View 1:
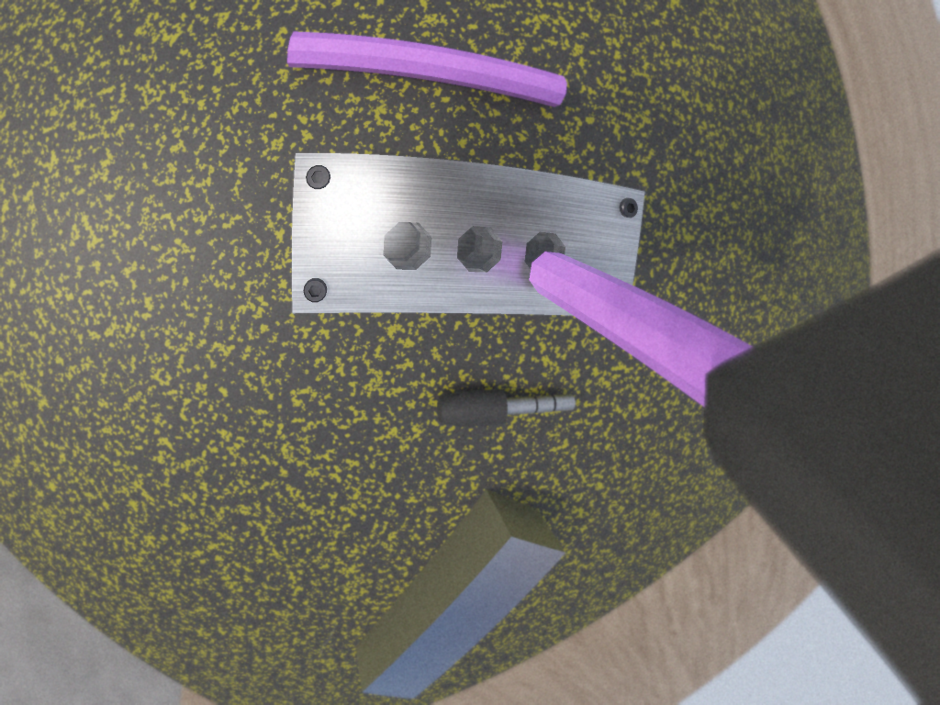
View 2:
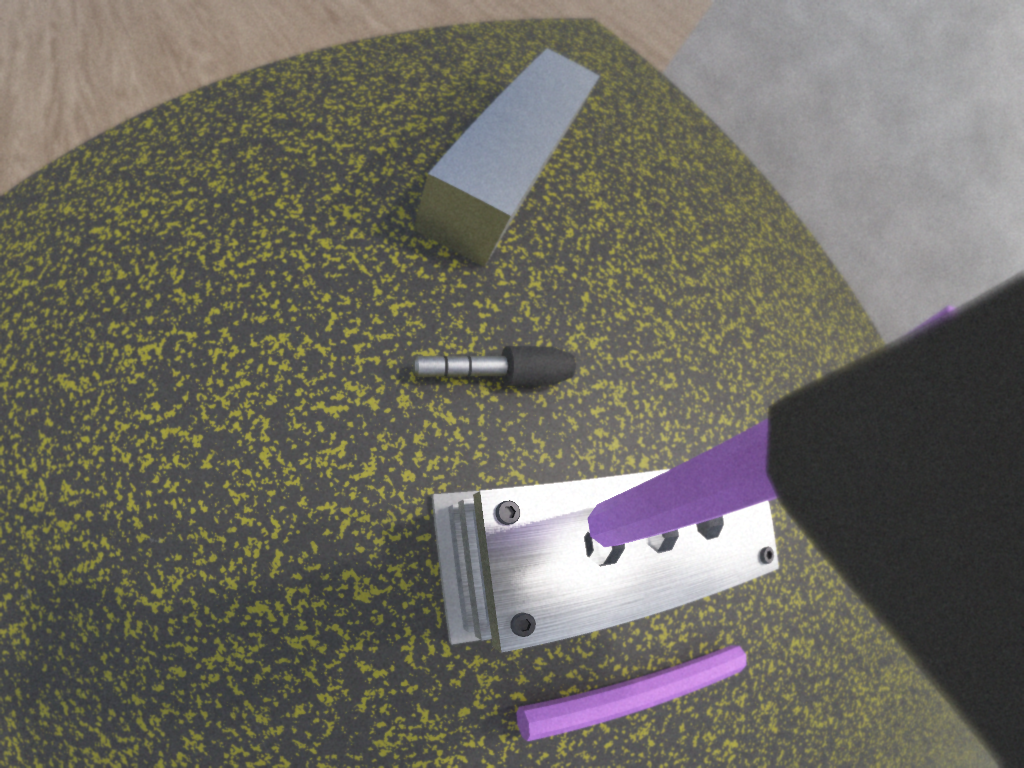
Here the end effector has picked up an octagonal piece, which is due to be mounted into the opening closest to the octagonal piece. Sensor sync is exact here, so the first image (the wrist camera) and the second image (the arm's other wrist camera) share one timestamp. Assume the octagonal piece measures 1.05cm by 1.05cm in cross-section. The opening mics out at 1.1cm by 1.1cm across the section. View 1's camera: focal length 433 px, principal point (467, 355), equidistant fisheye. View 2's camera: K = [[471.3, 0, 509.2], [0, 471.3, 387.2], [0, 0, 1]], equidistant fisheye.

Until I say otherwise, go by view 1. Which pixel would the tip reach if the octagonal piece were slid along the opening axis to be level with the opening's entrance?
(543, 270)
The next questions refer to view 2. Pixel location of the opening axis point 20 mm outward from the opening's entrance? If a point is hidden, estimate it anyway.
(653, 537)
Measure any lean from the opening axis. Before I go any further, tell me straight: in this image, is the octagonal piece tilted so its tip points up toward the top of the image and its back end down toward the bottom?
No
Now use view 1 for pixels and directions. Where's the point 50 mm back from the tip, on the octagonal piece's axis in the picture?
(694, 355)
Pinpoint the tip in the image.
(549, 272)
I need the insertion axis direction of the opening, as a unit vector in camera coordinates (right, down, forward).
[-0.27, -0.34, 0.90]
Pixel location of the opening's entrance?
(545, 254)
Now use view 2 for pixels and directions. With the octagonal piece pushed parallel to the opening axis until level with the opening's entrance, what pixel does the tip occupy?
(602, 525)
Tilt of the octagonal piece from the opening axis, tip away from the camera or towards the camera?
Away
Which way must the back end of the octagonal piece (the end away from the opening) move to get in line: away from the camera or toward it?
Away from the camera
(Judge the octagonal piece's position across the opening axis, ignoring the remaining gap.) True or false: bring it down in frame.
True
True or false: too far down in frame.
False
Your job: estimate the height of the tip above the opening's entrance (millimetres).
3.2 mm
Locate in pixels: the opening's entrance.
(605, 542)
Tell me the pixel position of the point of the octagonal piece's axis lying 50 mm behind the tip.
(758, 466)
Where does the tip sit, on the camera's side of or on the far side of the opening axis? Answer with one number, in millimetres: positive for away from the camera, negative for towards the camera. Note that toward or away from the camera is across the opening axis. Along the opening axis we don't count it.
-0.2
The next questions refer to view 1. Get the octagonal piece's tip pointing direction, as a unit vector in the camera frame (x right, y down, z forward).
[-0.31, -0.41, 0.86]
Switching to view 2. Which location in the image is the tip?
(608, 524)
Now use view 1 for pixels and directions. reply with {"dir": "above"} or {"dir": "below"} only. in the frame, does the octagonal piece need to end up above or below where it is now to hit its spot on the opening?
{"dir": "above"}
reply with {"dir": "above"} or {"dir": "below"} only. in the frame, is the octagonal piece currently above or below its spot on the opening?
{"dir": "below"}
